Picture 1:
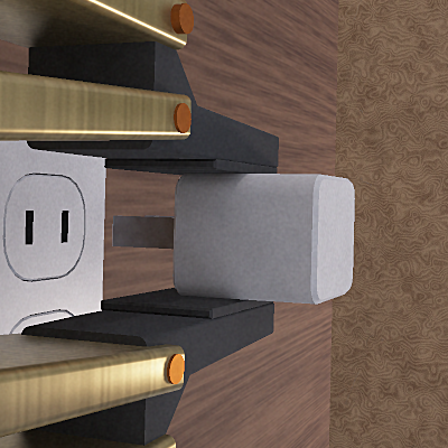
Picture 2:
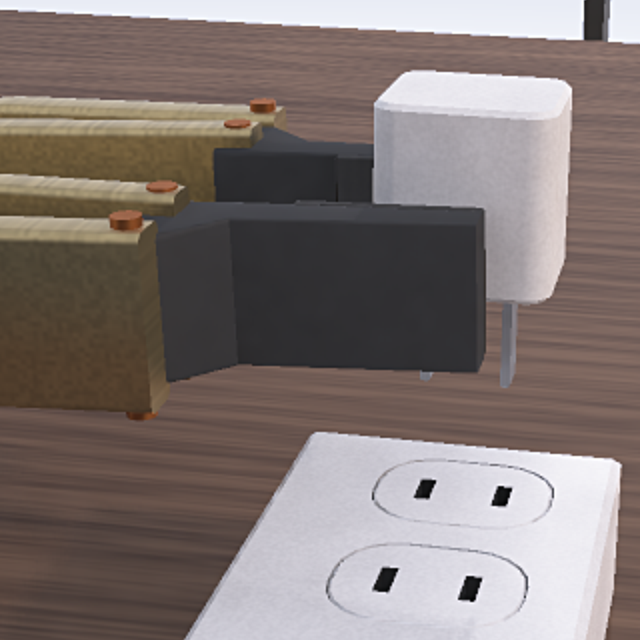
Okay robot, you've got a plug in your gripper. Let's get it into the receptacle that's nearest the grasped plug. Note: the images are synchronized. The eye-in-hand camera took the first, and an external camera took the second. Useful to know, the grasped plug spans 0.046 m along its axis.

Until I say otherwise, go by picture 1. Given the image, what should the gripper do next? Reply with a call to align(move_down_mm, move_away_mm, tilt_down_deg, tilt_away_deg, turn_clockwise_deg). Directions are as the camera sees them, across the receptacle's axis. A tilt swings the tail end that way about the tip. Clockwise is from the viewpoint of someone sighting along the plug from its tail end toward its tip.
align(0.0, -0.3, 0, 0, 0)
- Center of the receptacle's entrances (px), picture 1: (47, 227)
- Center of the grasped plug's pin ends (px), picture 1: (129, 230)
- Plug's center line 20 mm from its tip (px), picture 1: (215, 233)
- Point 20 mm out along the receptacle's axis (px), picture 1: (127, 230)
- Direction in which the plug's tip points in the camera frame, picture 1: [-0.95, -0.02, 0.30]
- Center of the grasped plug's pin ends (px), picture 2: (468, 377)
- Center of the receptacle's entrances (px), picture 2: (463, 492)
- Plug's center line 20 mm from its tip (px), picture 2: (471, 258)
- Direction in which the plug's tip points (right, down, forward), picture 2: [-0.02, 0.93, 0.36]
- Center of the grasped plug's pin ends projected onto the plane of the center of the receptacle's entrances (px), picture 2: (465, 492)
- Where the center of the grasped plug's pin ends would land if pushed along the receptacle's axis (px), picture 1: (48, 227)
